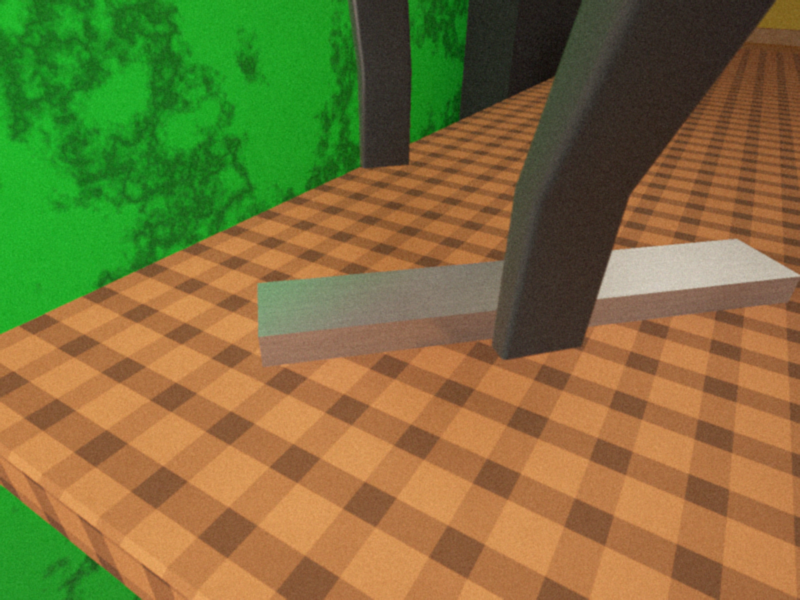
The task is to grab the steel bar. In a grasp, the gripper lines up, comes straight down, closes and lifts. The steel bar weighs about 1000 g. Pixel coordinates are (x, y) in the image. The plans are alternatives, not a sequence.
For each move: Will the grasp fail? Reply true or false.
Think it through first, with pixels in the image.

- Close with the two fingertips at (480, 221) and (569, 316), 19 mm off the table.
Way in: clear.
Between the pads: nothing. They close 5 mm short of it.
Answer: true

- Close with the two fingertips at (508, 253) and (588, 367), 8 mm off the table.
Way in: clear.
The fingers overlap it by 6 mm from their tips.
Width at the pads: 39 mm
Once gripped, the pads press on it head-on.
Weight: about 1000 g
Center of mass: (536, 293), 0 mm horizontally from the middle of where it's gripped
The pads can hold that.
Answer: false

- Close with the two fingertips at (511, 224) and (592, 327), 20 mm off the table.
Way in: clear.
Between the pads: nothing. They close 6 mm short of it.
Answer: true
